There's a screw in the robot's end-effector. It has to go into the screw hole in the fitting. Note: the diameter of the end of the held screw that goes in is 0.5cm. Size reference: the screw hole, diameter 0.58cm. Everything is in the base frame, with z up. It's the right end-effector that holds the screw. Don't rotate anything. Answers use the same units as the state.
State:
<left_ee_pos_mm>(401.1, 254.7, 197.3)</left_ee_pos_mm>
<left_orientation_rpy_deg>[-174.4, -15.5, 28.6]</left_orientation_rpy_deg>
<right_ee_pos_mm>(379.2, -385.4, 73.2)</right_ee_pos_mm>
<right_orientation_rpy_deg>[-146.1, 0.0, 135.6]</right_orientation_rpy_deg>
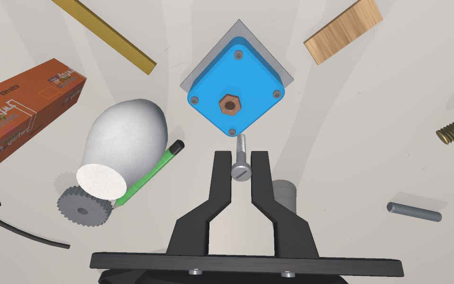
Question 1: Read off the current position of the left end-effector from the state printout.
(401.1, 254.7, 197.3)
